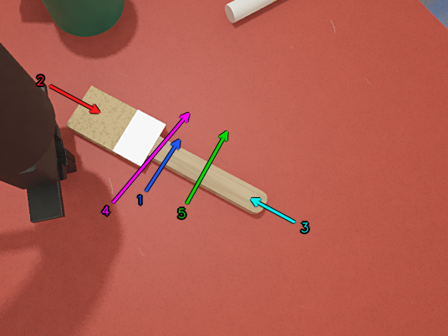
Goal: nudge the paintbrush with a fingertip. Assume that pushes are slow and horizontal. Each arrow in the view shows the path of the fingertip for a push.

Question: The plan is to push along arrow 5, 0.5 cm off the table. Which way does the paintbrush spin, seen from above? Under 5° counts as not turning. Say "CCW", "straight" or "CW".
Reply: CCW
